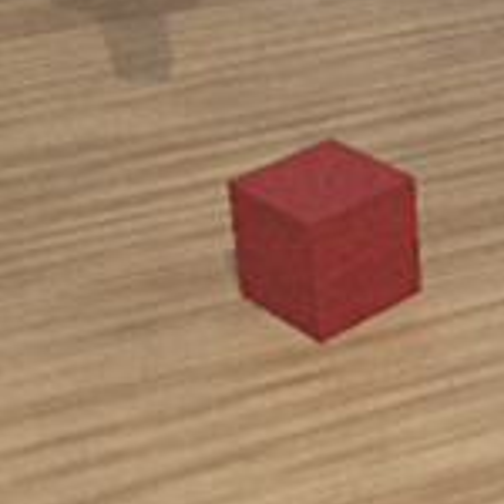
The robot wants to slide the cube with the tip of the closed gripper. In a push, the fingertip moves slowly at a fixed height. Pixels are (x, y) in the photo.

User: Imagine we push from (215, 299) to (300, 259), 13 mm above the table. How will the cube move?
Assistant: It slides, and turns clockwise by about 20° (seen from above).
